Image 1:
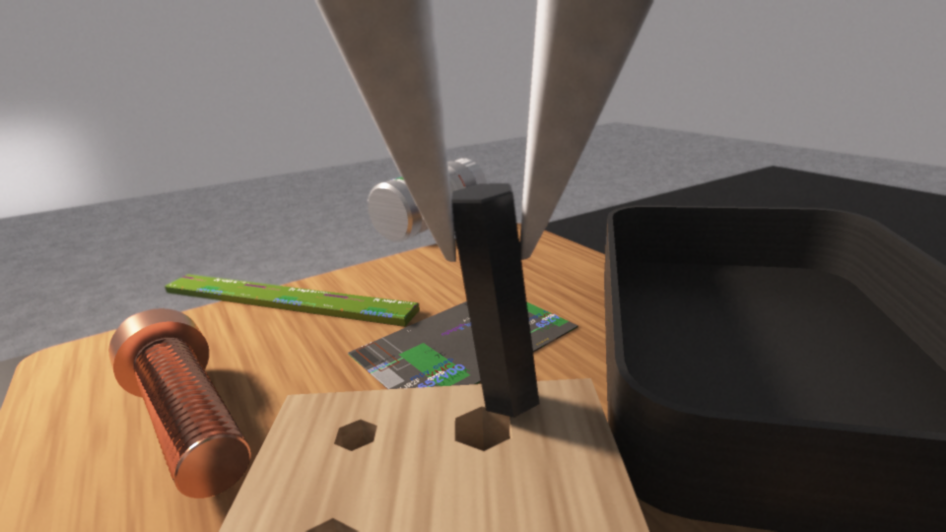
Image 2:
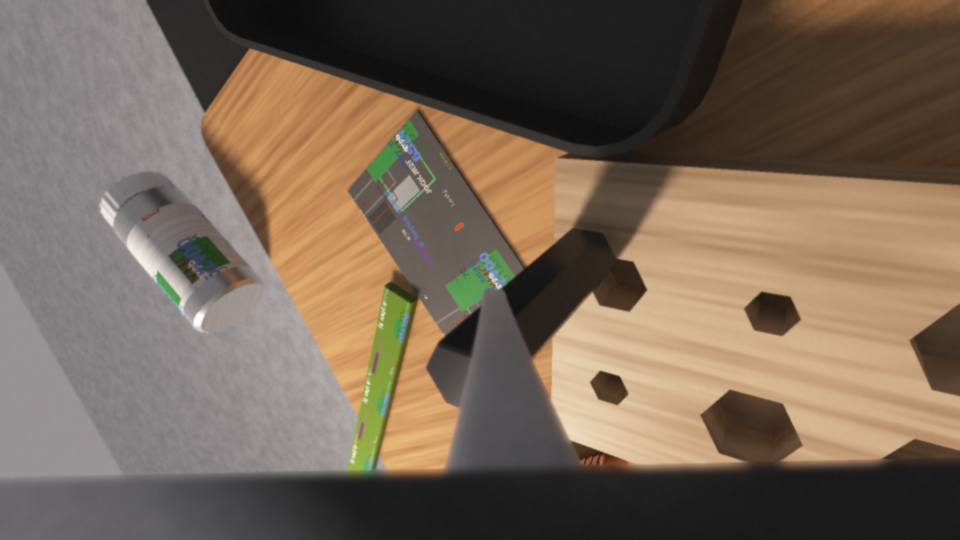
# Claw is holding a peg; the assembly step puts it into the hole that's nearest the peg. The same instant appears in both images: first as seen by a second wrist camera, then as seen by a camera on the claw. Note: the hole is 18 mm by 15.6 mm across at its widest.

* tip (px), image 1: x=511, y=399
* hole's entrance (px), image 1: x=482, y=427
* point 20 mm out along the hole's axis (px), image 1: x=479, y=367
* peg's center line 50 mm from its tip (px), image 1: x=487, y=237
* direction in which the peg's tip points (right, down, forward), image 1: [0.15, 0.92, 0.37]
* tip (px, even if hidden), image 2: x=587, y=254
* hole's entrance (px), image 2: x=615, y=284
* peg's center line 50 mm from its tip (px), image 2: x=492, y=348
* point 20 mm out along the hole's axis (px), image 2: x=590, y=312
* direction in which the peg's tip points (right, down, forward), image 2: [0.55, -0.41, 0.72]
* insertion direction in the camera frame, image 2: [0.53, -0.33, 0.78]
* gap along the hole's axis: 3 mm
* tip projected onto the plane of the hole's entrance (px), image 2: x=591, y=251
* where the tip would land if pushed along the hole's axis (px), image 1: x=512, y=407
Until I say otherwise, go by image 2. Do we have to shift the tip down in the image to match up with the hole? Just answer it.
yes
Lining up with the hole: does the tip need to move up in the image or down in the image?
down
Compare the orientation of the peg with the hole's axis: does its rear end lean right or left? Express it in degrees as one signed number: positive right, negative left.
-2
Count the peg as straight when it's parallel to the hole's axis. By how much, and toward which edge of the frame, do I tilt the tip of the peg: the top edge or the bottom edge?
6° toward the bottom edge
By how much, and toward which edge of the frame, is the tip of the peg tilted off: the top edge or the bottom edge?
6° toward the top edge
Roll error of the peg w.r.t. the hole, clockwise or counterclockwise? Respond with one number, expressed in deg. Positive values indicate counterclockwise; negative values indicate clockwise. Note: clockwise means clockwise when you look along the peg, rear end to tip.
-1
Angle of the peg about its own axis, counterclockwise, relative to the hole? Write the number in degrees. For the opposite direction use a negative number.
-1
